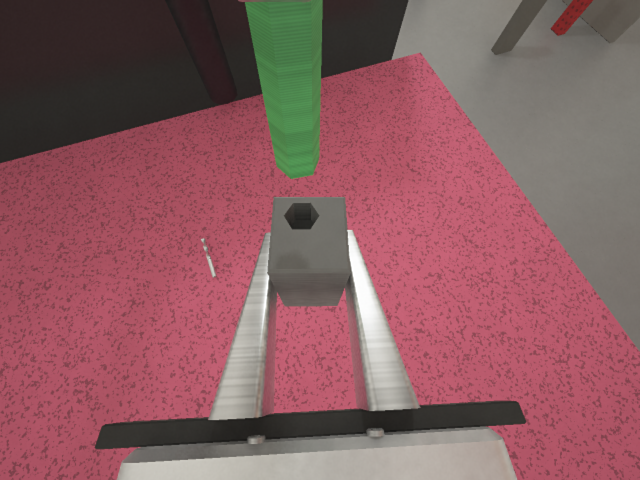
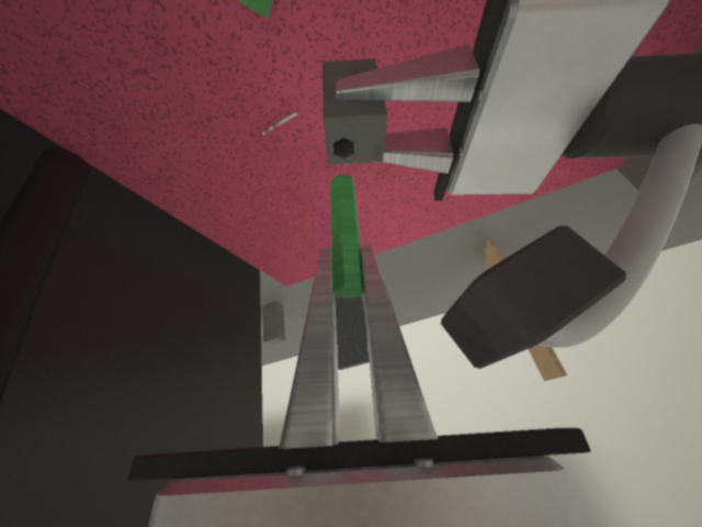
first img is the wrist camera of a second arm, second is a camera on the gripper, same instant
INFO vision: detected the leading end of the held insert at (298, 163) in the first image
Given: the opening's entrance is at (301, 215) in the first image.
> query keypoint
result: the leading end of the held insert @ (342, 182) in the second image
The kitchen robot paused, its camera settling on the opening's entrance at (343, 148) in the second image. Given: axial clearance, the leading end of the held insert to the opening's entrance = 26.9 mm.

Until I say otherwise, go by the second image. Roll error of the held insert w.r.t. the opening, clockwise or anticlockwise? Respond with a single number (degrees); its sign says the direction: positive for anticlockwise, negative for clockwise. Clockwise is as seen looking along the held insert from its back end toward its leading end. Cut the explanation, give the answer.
13
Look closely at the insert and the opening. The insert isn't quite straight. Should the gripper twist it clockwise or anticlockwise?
clockwise
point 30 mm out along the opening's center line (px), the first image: (296, 160)
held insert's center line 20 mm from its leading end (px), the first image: (293, 102)
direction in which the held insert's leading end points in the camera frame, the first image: [-0.01, 0.46, 0.89]
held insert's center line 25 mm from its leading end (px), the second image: (344, 221)
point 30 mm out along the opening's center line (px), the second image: (346, 187)
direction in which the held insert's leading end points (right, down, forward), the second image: [-0.05, -0.85, 0.52]
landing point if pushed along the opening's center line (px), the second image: (340, 148)
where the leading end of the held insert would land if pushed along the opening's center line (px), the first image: (302, 211)
